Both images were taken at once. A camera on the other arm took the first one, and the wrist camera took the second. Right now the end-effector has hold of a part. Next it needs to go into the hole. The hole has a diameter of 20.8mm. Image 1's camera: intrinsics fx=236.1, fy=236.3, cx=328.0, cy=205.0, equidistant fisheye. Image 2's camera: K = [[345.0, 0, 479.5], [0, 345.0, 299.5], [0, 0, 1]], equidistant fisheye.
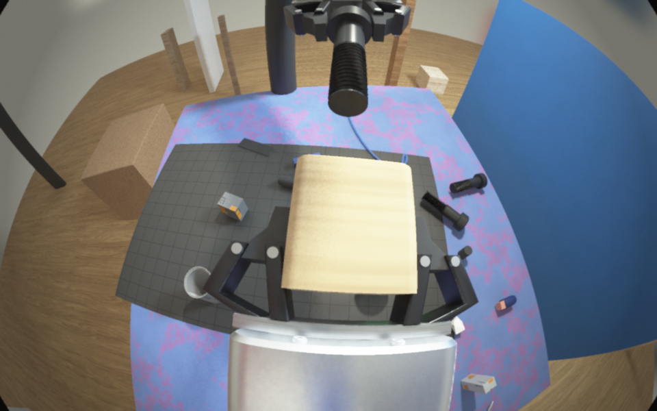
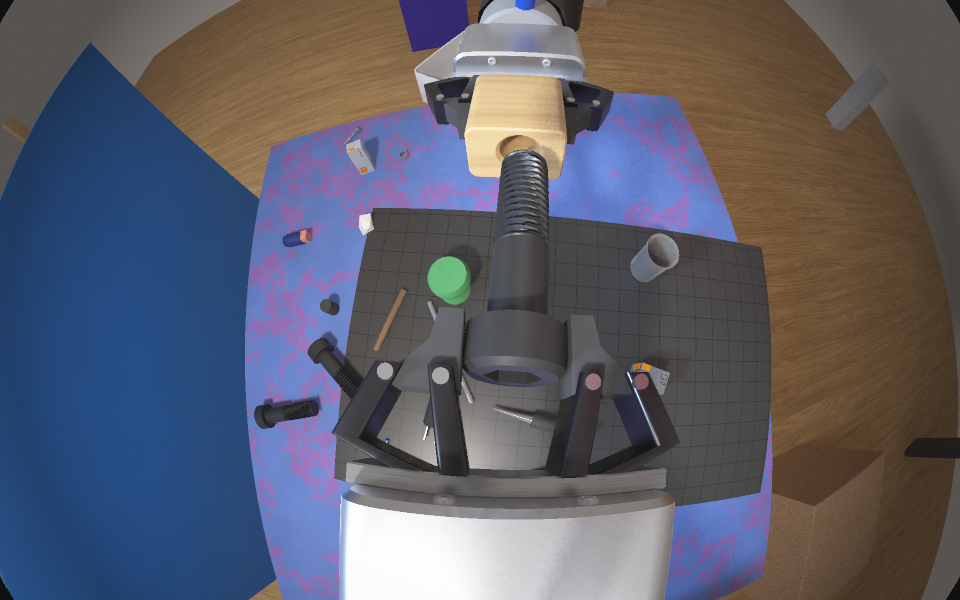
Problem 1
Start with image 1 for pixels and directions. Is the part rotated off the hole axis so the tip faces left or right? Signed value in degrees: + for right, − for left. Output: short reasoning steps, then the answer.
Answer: Tip at (347, 105)
50 mm back along its center line: (349, 48)
If it were straight, that would be at (348, 52)
The difference has a component of 0.4 px right
At about 1.64 px/mm, that's 0.4 / 1.64 = 0.2 mm
Its back end leans asin(0.2 / 50) = 0° that way
So: 0

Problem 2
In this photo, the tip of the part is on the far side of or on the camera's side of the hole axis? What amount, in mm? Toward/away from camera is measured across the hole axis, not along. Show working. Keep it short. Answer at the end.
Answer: Image 1: tip at (347, 105), hole at (347, 175)
Image 2: tip at (524, 165), hole at (519, 153)
Let g be the gap along the axis, d the offset away from image 1's camera, and s the offset to the right in image 1
s ≈ -0.9 mm
In image 1 it looks 33.7 mm out along the axis: 0.87 g - 0.49 d = 33.7
In image 2 it looks 5.4 mm out along the axis: 0.68 g + 0.73 d - 0.06 s = 5.4
Solving: g = 28.1 mm, d = -18.9 mm
So: Camera's side, 18.9 mm

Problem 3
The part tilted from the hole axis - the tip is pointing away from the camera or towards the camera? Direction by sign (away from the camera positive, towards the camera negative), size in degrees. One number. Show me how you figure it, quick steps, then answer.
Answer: Tip at (347, 105)
50 mm back along its center line: (349, 48)
If it were straight, that would be at (348, 52)
The difference has a component of 3.4 px towards the camera
At about 1.32 px/mm, that's 3.4 / 1.32 = 2.6 mm
Its back end leans asin(2.6 / 50) = 3° that way, so its tip points away from the camera
So: 3
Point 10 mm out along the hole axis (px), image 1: (348, 157)
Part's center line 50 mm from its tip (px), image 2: (520, 266)
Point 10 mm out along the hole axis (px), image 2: (518, 166)
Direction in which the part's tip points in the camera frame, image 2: [0.10, -0.90, 0.43]
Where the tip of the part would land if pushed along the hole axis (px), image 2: (525, 125)
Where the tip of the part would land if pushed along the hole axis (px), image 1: (346, 152)

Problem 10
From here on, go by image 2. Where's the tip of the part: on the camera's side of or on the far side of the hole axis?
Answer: Camera's side

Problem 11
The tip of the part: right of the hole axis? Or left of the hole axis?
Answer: Right

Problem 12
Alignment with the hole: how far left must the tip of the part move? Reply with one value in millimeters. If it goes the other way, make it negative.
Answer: 2.6

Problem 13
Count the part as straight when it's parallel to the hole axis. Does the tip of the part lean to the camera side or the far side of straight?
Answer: It leans to the far side, by 3°.
